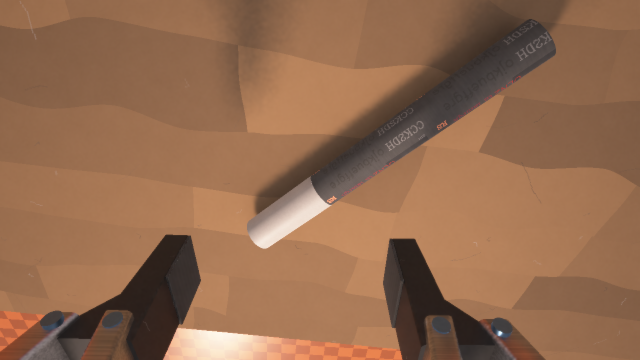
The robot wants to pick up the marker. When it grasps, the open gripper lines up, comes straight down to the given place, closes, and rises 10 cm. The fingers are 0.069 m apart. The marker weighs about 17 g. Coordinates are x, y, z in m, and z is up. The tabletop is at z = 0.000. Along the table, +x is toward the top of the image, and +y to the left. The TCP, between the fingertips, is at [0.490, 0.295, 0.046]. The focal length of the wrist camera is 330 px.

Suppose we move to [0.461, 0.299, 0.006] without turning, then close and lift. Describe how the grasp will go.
It slips out as the fingers close.

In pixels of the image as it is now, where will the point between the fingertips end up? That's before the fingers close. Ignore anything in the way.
[291, 248]
